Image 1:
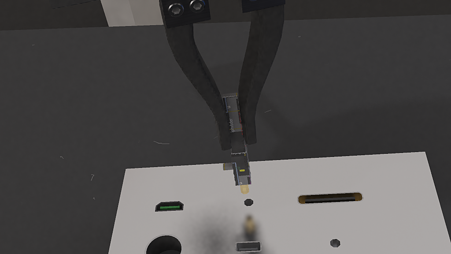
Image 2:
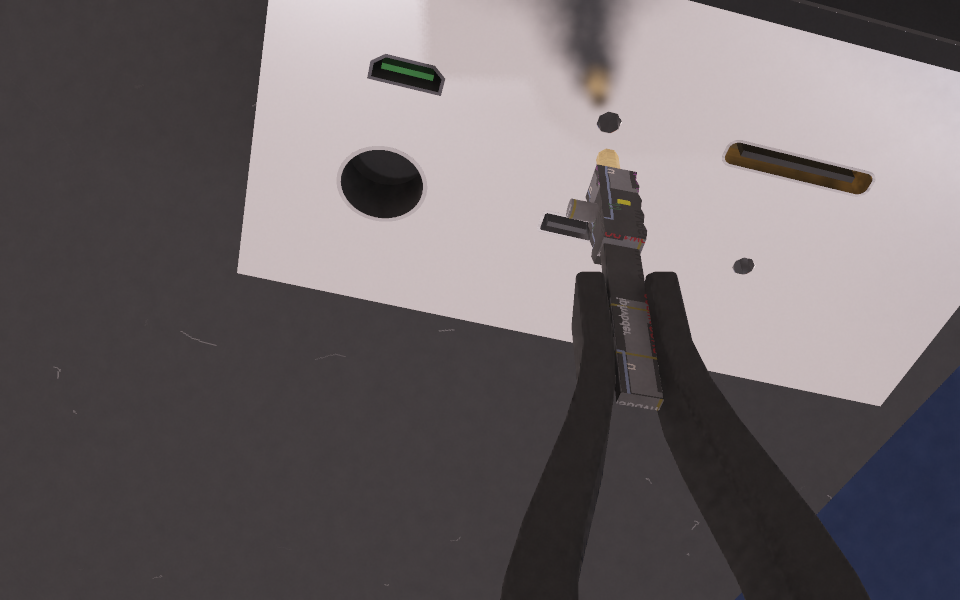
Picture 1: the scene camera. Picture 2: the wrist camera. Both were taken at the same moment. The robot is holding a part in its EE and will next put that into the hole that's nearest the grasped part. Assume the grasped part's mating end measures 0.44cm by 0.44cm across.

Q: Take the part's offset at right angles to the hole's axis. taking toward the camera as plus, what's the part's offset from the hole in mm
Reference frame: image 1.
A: +1.5 mm

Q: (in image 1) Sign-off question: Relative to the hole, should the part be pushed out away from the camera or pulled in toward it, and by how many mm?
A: Out away from the camera, 1.5 mm

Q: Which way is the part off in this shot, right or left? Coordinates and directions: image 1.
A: It's off to the left.

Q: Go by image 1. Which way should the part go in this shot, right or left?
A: It should go right.

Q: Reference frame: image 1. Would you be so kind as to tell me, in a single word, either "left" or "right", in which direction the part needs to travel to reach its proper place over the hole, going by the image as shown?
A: right
